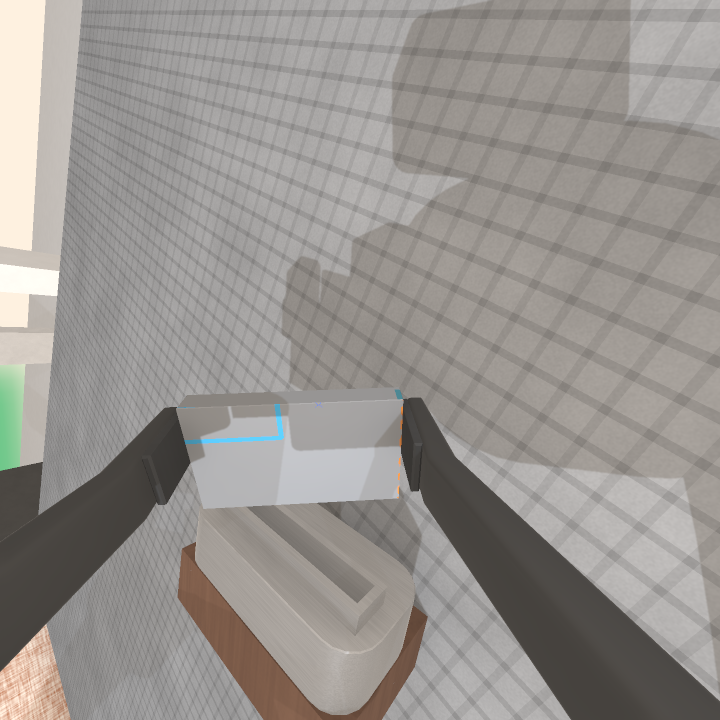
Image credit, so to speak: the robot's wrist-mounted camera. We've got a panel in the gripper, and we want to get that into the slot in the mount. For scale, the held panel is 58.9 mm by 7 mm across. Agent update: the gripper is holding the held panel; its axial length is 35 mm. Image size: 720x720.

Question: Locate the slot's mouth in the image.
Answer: [294, 534]
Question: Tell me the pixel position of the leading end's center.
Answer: [303, 495]
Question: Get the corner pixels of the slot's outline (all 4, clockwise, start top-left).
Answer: [231, 494], [250, 486], [374, 585], [357, 603]
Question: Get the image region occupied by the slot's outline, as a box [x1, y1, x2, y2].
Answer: [231, 486, 374, 603]
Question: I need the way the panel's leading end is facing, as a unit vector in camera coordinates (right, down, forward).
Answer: [0.01, 0.91, 0.41]
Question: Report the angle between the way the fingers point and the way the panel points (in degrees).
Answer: 90 degrees
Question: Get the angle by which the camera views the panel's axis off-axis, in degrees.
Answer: 45 degrees
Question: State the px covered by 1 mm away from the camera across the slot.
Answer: 2.2
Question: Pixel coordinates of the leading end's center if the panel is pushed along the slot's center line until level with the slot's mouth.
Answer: [296, 538]
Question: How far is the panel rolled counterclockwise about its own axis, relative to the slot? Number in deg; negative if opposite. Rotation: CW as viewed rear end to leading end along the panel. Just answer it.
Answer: 42
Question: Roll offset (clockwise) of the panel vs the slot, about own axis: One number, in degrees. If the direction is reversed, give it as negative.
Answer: -42
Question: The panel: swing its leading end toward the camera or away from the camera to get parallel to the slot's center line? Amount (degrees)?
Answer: Toward, 13 degrees
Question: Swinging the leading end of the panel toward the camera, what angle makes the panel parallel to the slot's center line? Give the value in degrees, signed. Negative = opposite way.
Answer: 13
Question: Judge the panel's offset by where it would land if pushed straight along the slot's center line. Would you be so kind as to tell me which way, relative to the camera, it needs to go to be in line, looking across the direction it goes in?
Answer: Away from the camera
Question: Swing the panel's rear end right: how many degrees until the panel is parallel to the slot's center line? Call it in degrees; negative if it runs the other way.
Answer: 12
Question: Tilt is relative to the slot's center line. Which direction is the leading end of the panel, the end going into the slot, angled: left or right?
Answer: right
